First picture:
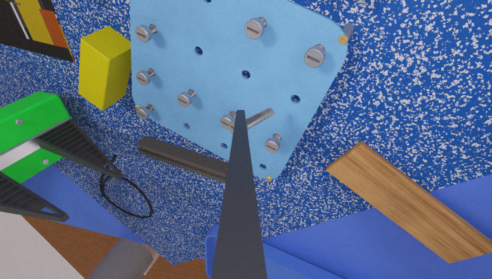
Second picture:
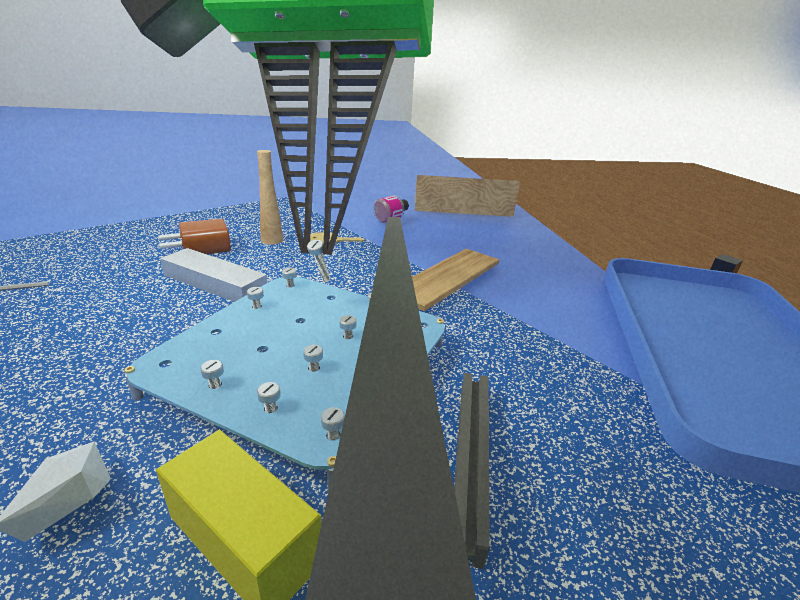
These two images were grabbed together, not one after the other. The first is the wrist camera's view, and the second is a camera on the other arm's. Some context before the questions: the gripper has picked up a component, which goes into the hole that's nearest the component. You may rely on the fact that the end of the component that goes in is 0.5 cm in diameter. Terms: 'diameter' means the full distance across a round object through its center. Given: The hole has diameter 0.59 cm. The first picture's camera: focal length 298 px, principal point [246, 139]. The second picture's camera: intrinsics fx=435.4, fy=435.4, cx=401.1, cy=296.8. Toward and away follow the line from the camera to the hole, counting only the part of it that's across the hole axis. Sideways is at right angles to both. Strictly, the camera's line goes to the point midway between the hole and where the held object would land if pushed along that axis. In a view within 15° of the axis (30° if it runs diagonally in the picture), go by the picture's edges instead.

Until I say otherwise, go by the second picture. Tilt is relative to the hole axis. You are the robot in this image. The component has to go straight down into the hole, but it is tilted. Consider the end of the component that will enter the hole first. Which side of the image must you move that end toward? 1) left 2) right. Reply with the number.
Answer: 1

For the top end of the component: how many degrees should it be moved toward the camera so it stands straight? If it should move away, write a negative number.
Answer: -16°

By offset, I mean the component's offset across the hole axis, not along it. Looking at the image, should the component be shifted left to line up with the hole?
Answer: No

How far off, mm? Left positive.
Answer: 2.5 mm

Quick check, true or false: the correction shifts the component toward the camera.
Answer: False

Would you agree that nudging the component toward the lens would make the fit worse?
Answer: Yes
